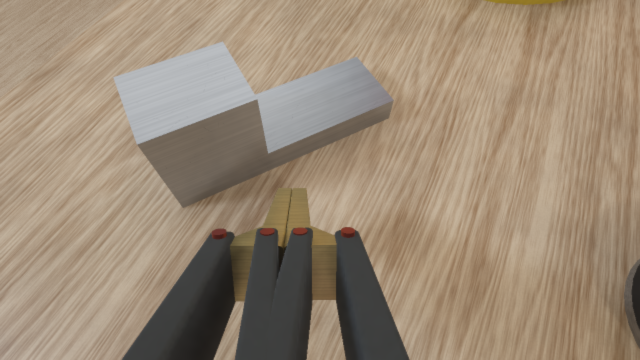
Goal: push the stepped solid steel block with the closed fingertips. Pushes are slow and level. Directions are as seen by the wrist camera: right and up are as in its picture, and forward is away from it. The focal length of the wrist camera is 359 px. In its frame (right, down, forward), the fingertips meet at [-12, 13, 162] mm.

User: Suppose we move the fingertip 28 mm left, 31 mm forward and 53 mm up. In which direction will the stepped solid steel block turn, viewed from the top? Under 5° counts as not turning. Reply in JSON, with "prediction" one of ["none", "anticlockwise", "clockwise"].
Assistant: {"prediction": "anticlockwise"}

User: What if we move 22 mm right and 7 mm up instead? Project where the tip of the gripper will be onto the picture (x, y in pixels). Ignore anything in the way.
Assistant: [342, 194]

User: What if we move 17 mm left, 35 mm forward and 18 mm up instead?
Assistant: [266, 171]

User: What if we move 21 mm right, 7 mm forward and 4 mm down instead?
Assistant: [337, 215]

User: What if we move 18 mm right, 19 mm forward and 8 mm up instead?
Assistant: [331, 189]

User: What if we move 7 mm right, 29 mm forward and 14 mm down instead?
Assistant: [310, 230]

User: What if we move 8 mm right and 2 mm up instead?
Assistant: [309, 205]
